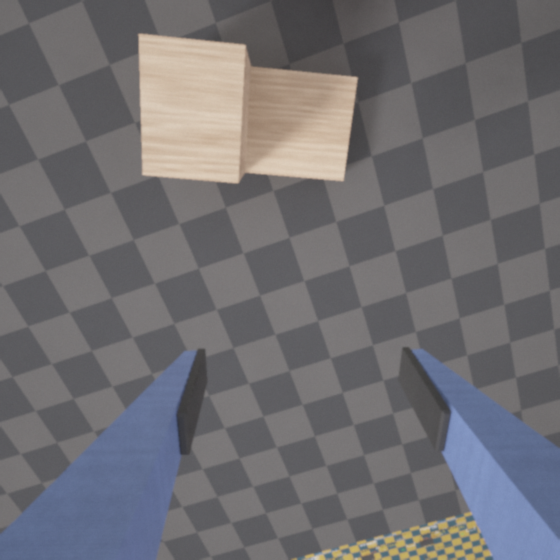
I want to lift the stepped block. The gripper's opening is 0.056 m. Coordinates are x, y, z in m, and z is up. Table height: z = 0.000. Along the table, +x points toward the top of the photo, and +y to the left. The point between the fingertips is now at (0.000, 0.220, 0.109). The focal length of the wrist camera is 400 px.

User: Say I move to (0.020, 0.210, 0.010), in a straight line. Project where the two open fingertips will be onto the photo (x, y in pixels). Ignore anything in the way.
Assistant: (254, 224) and (365, 224)

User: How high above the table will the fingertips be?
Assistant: 0.010 m

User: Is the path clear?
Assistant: Yes.
